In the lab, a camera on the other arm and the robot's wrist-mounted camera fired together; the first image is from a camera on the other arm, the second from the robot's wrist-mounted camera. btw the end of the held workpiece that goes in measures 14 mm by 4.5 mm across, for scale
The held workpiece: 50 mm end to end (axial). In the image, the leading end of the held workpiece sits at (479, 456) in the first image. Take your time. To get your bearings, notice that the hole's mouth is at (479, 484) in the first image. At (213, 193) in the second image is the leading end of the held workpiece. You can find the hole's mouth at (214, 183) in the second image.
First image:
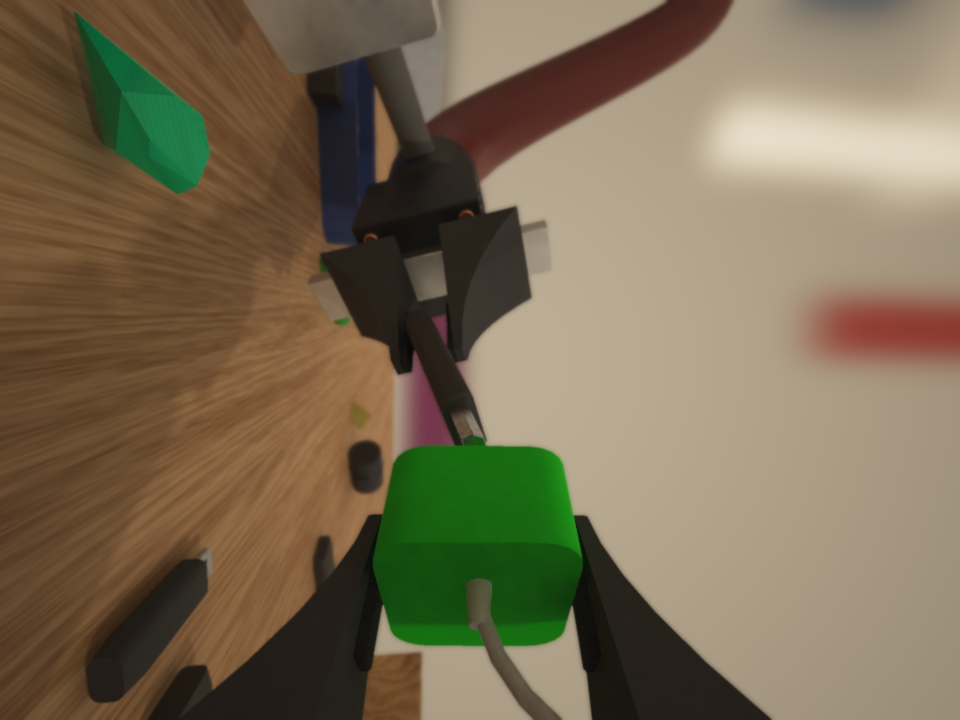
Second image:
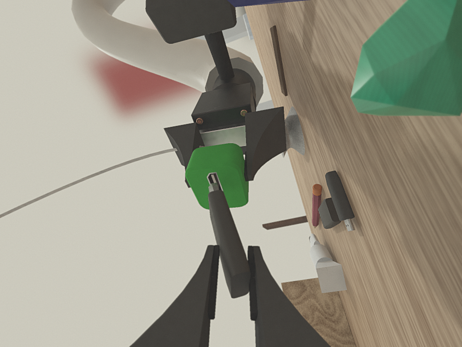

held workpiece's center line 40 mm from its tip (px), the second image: (232, 260)
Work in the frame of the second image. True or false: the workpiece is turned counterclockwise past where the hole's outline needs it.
False
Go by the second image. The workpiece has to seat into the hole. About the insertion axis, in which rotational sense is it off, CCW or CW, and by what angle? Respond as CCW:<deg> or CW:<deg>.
CW:13
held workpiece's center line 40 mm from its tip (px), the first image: (430, 352)
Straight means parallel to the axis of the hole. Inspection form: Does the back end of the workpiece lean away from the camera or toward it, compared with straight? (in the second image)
The back end leans 9° toward the camera.
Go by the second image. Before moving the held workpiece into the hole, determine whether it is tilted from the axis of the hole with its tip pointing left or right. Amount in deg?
left, 18°
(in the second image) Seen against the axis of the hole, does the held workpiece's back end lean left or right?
right
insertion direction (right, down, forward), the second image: [0.08, -0.66, 0.75]
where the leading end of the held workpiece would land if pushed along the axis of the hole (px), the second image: (214, 183)
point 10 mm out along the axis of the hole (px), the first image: (479, 445)
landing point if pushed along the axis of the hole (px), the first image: (479, 484)
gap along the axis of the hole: 7.3 mm
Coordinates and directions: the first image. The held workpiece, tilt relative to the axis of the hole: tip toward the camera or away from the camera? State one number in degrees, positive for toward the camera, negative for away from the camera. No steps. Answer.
0
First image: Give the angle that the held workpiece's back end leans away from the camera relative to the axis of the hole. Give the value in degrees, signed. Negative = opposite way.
0
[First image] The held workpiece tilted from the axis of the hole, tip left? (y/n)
no
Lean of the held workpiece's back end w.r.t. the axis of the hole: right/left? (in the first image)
left
